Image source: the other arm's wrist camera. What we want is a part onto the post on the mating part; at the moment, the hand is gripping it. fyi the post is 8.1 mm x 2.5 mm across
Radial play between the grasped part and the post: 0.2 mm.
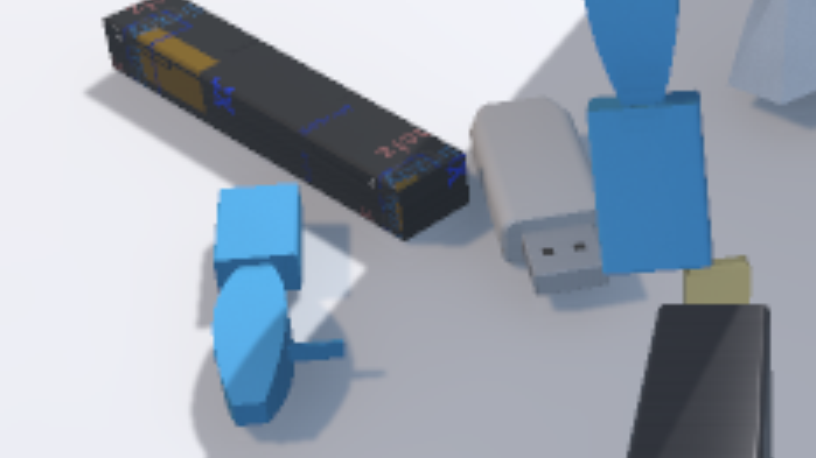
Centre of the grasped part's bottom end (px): (658, 262)
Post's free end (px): (716, 262)
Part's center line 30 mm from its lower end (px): (635, 17)
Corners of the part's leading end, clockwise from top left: (606, 257), (712, 249), (712, 268), (602, 276)
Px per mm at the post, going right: 8.2
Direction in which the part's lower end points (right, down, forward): [0.06, 0.95, 0.31]
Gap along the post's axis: 1.8 mm
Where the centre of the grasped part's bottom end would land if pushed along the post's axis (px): (658, 274)
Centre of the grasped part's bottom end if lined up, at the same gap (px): (716, 250)

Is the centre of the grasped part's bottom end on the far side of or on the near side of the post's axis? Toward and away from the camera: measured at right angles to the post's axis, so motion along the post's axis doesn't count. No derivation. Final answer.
Near side

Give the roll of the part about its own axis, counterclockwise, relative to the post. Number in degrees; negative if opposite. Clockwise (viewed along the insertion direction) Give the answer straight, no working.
-13

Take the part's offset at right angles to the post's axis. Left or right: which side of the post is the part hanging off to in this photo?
left

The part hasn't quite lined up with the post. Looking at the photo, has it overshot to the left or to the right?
It has overshot to the left.

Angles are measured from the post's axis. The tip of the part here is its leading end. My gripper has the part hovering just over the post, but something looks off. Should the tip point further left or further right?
Further left.

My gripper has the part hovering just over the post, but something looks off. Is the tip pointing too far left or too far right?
Too far right.

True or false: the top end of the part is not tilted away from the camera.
False
